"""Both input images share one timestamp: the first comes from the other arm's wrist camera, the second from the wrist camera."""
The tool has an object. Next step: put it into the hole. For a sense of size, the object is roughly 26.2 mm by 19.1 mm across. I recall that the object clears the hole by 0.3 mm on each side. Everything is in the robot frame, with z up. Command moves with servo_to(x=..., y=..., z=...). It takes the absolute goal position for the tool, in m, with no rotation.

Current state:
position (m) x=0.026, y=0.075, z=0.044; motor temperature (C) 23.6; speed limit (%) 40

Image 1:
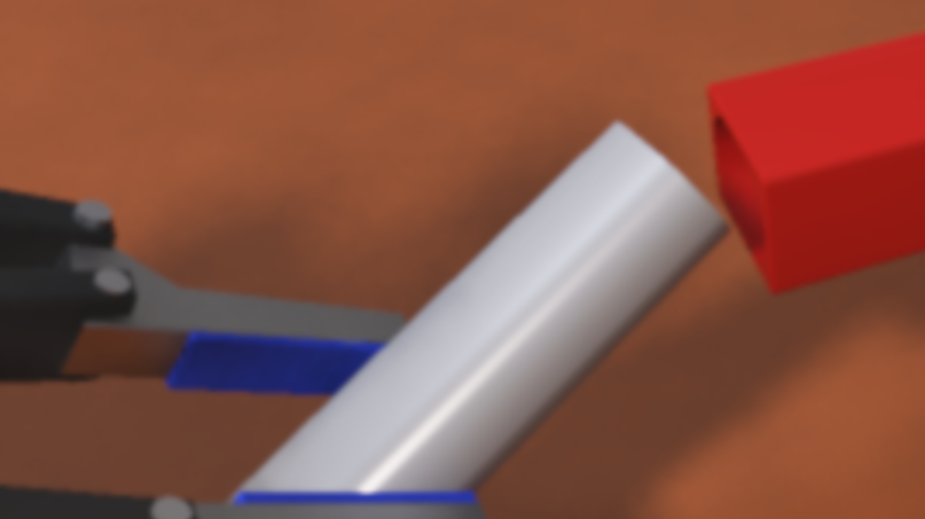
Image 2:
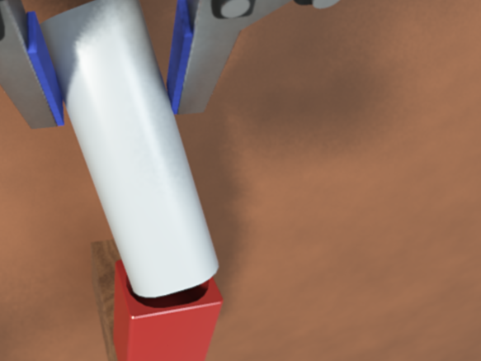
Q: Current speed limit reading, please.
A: 40%
